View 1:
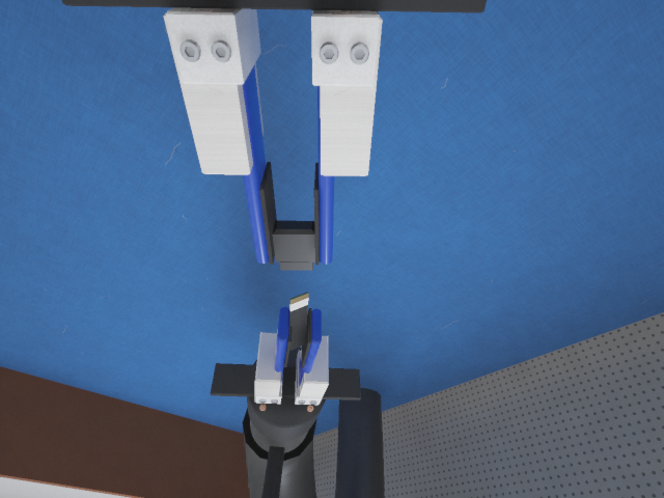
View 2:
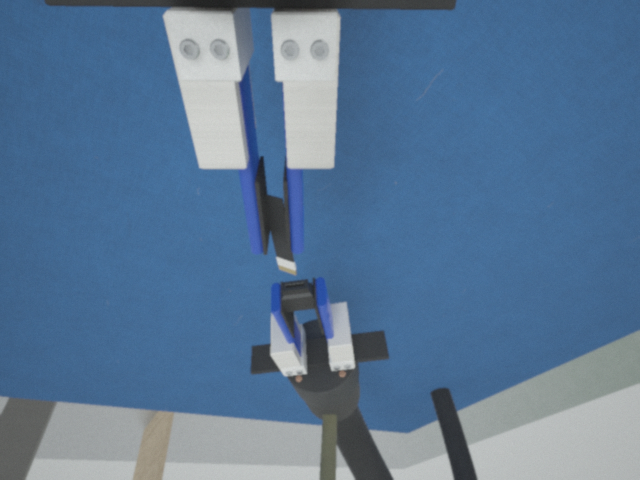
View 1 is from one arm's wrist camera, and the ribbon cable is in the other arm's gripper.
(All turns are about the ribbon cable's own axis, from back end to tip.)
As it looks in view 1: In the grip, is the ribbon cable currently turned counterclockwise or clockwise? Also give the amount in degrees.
counterclockwise, 27°
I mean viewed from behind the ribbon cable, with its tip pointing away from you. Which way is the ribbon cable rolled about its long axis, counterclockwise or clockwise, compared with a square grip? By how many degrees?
clockwise, 27°
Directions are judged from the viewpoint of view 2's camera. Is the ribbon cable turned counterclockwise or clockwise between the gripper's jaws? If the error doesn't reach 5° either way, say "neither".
clockwise
